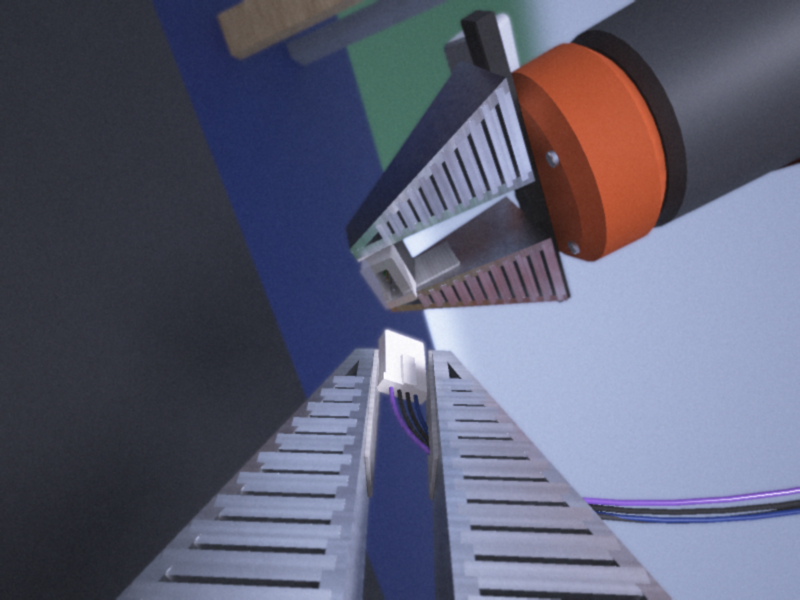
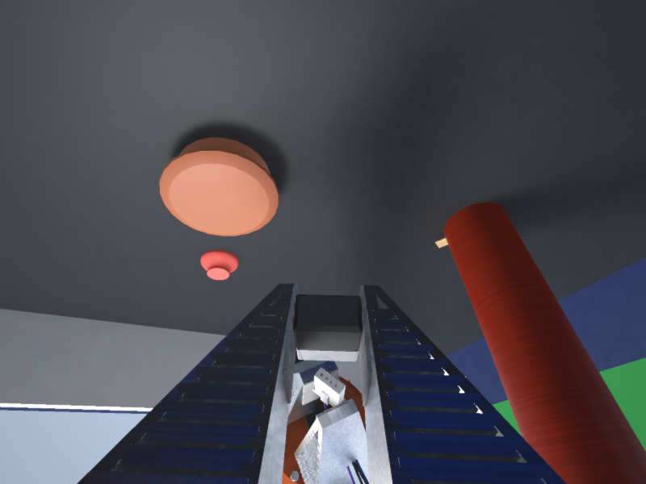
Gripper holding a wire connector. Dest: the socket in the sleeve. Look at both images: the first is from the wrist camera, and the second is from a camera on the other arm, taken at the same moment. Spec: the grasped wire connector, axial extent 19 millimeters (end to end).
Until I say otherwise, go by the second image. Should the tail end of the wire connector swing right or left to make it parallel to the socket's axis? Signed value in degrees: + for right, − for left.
0
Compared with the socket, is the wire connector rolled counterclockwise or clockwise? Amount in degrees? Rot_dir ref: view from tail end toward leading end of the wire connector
Counterclockwise, 35°
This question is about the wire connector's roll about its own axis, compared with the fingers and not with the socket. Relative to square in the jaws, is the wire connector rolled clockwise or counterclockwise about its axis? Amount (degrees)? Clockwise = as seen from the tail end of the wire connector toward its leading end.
Clockwise, 28°
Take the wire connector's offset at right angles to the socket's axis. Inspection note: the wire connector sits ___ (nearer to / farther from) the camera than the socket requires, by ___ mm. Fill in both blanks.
Nearer to, 4.1 mm
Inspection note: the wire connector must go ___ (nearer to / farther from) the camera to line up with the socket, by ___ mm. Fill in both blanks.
Farther from, 4.1 mm
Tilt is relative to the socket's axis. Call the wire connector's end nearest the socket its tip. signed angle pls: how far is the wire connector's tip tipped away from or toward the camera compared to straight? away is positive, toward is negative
+2°
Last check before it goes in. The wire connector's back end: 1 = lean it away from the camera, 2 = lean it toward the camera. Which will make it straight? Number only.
1
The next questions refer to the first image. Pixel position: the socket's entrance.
(389, 285)
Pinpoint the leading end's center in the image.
(400, 341)
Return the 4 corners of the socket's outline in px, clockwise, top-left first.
(373, 274), (387, 269), (403, 295), (390, 300)
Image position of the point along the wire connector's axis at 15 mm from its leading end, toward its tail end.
(402, 380)
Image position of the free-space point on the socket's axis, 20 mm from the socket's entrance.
(387, 325)
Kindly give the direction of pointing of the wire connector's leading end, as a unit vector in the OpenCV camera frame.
[-0.01, -0.67, 0.75]
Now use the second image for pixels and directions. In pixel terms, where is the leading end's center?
(329, 380)
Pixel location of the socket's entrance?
(327, 343)
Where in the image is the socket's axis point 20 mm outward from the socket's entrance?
(327, 363)
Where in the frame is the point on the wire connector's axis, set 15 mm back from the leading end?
(329, 392)
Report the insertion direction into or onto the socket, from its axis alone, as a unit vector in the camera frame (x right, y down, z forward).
[-0.03, -0.63, -0.78]
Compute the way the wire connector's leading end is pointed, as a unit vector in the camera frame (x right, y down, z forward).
[-0.02, -0.66, -0.75]
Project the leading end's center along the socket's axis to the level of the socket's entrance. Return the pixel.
(330, 354)
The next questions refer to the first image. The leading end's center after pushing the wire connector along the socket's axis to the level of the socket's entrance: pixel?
(400, 283)
